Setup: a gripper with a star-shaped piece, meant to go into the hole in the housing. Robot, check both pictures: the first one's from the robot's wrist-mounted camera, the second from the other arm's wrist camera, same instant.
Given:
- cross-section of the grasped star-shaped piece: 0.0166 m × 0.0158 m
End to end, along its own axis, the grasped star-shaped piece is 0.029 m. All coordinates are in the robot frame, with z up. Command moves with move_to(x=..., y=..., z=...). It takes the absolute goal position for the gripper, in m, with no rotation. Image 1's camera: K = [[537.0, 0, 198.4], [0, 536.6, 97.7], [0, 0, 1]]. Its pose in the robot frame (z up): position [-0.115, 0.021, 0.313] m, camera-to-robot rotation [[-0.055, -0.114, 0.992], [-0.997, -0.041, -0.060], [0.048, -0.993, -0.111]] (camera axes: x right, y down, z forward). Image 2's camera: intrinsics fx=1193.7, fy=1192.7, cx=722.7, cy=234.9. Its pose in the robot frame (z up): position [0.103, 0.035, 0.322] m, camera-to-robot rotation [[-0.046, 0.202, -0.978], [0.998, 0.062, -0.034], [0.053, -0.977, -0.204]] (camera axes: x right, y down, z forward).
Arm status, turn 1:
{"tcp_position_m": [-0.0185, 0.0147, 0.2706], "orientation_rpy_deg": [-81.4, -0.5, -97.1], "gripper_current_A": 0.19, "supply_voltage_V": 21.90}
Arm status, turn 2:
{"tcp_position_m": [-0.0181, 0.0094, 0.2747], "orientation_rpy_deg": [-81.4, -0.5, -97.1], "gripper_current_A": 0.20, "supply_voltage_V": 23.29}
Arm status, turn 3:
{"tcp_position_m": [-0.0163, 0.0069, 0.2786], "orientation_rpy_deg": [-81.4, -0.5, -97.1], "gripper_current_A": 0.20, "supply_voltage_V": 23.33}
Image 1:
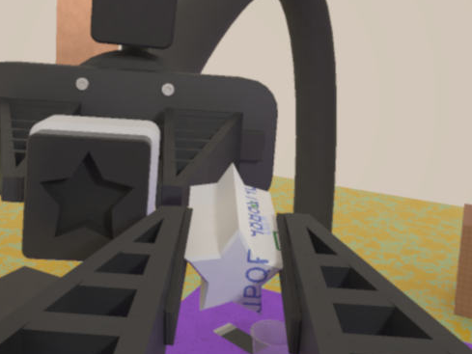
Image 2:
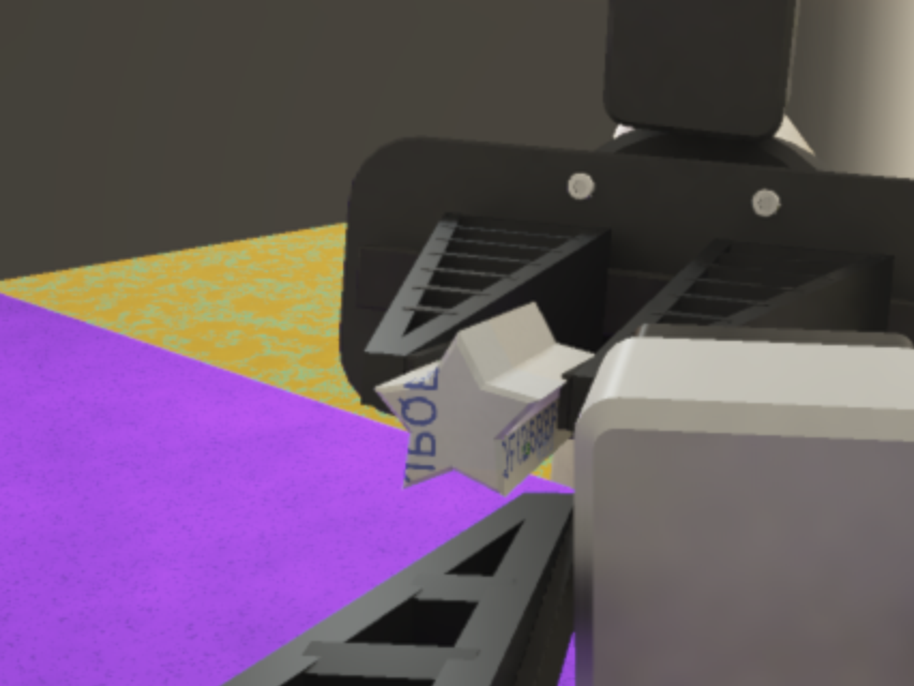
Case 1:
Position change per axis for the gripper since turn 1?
[0.0022, -0.0078, 0.0080]

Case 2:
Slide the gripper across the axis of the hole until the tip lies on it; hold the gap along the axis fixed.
move_to(x=-0.0164, y=0.0372, z=0.2773)
